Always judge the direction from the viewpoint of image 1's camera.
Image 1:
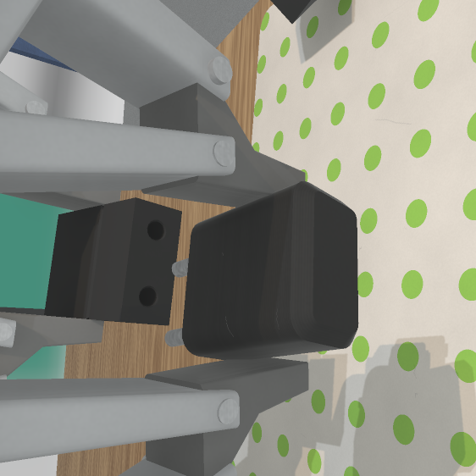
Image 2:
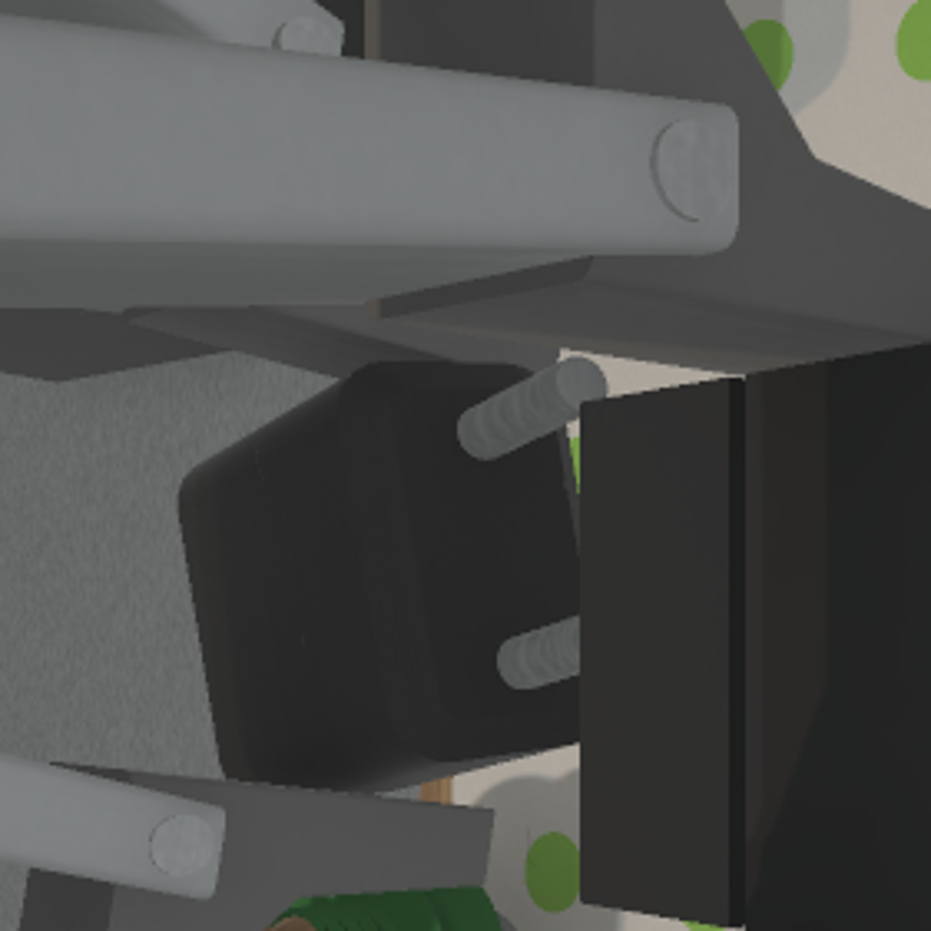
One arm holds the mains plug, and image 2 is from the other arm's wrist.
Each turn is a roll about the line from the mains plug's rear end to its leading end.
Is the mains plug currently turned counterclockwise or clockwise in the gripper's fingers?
Clockwise
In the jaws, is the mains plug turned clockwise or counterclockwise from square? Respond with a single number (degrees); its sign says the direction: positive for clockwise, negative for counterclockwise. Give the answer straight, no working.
14
